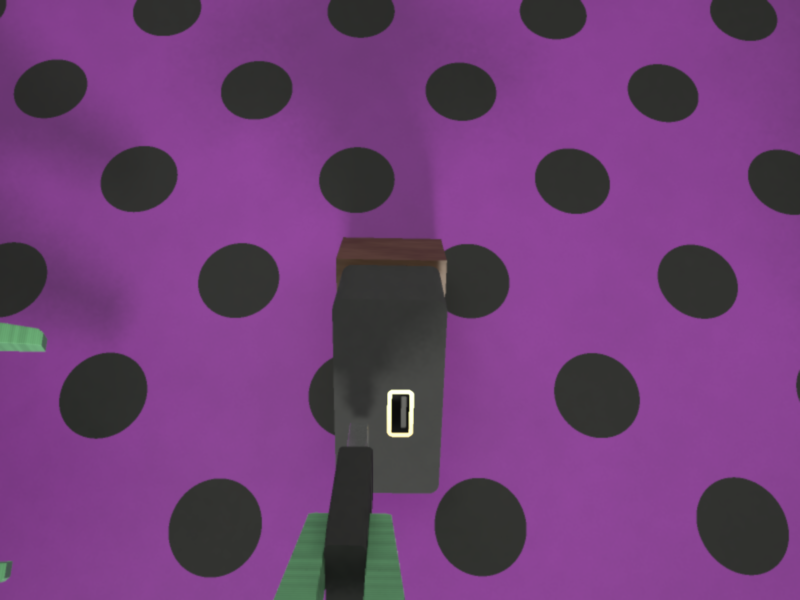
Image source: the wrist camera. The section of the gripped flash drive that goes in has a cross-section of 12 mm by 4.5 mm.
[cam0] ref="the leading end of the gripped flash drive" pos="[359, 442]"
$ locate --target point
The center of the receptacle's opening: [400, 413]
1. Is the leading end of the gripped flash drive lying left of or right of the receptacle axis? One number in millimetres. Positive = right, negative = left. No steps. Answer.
-10
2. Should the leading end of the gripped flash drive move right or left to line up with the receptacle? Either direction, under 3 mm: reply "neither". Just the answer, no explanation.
Right
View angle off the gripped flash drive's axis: 34.2°
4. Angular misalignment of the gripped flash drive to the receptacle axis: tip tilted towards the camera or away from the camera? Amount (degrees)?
0.0°
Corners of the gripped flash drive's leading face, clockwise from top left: [350, 422], [368, 422], [368, 463], [350, 462]
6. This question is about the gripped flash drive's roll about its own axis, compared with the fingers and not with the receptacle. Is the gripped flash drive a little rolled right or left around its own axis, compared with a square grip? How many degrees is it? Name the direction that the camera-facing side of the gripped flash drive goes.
0.0°
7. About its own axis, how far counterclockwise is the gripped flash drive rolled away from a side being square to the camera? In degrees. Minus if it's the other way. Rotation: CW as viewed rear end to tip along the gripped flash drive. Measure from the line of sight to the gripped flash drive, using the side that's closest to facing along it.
5.4
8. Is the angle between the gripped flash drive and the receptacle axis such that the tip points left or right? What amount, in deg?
0.0°
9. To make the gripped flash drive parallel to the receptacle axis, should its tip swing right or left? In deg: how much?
0.0°
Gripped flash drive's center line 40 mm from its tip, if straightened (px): [346, 565]
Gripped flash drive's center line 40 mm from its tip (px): [346, 565]
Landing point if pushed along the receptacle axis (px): [362, 413]
